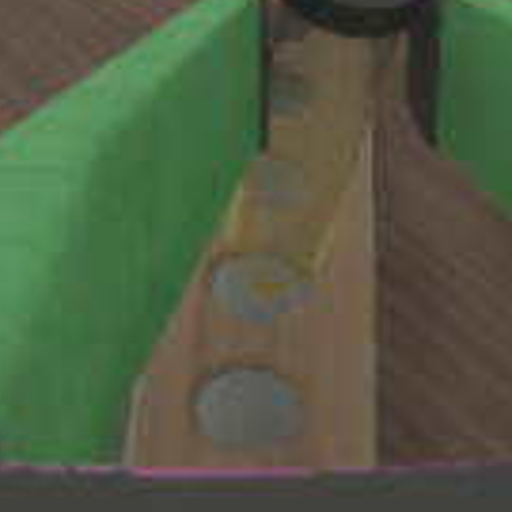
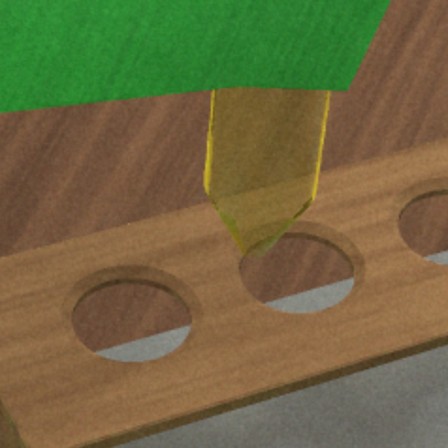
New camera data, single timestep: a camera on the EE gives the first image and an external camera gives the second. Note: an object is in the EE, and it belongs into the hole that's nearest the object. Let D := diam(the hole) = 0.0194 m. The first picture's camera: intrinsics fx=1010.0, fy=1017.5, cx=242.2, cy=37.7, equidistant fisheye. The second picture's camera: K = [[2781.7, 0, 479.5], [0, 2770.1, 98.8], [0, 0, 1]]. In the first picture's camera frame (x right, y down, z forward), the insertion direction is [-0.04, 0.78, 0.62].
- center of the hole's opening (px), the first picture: (258, 280)
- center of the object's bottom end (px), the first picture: (261, 292)
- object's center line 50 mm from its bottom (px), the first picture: (312, 113)
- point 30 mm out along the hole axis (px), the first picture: (267, 181)
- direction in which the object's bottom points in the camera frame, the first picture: [-0.15, 0.75, 0.65]
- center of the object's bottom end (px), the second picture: (252, 247)
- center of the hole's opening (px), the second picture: (297, 266)
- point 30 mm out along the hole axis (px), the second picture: (310, 131)
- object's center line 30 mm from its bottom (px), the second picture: (267, 124)
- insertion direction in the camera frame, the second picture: [-0.11, 0.76, 0.64]
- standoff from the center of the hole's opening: 0.82 cm
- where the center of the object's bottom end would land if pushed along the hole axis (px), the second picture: (250, 283)
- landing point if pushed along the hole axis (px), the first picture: (259, 316)
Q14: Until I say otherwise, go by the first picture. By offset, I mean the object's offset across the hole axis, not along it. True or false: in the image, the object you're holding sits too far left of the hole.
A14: False
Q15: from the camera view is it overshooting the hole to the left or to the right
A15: to the right
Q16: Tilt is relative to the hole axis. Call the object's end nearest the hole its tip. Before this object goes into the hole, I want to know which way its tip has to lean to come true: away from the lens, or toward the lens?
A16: Toward the lens
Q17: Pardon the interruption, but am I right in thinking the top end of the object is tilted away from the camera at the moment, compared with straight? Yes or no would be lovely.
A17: No
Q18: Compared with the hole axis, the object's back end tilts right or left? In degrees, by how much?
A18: right, 6.3°
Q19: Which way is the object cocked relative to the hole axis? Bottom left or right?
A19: left
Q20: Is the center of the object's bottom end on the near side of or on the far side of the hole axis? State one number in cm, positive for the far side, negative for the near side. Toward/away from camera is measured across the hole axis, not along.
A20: -0.91
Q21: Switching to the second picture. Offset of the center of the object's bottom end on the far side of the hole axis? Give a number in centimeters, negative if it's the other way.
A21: -0.50
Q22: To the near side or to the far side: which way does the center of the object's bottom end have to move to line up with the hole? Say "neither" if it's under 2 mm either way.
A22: far side
